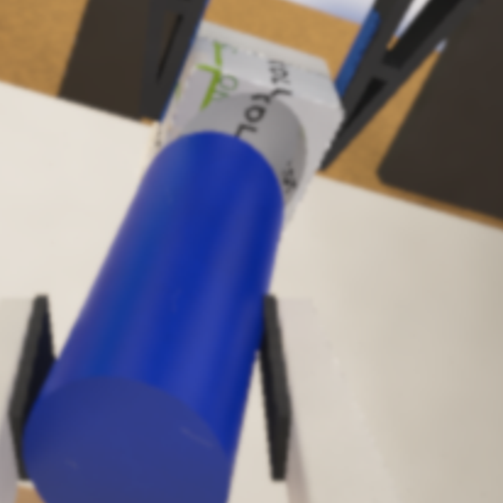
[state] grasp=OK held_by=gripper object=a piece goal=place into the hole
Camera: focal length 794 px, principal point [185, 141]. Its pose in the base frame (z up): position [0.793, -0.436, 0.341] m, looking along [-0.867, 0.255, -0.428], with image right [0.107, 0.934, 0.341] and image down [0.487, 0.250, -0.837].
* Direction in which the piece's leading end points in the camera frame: [0.22, -0.53, 0.82]
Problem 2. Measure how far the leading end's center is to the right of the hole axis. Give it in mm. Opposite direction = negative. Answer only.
-5.8
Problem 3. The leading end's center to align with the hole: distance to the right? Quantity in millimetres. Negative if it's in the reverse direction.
+5.8
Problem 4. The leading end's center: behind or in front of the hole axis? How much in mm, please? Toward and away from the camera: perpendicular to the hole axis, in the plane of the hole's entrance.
In front, 5.1 mm
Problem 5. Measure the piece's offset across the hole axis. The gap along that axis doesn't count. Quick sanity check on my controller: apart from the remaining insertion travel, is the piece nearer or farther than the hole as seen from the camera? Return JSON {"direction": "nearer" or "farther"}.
{"direction": "nearer"}
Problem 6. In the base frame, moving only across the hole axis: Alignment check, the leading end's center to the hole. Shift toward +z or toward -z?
-z
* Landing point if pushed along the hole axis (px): [205, 152]
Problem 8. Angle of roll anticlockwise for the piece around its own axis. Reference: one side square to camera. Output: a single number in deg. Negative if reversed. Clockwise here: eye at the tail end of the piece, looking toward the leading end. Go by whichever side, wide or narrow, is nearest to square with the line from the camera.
+5
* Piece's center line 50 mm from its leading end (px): [135, 438]
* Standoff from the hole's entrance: 22.0 mm
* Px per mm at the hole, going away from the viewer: 3.9
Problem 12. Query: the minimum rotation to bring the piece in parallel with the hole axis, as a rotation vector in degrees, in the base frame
[0, -6, 11]
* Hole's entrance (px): [234, 170]
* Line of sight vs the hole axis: 33°
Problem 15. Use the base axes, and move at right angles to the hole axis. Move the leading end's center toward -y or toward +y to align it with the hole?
+y
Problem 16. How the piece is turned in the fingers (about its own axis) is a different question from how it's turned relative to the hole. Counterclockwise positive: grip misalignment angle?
-9°
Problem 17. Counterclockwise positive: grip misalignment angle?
-9°
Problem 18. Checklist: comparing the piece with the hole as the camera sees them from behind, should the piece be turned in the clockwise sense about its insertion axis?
Yes
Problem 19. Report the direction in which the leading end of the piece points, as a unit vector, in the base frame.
[-0.94, 0.28, 0.17]
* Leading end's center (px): [208, 214]
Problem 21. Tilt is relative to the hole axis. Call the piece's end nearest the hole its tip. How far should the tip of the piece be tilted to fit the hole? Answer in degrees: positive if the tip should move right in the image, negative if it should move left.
-13°
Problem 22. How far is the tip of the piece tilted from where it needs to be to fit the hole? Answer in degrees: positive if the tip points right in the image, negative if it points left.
+13°
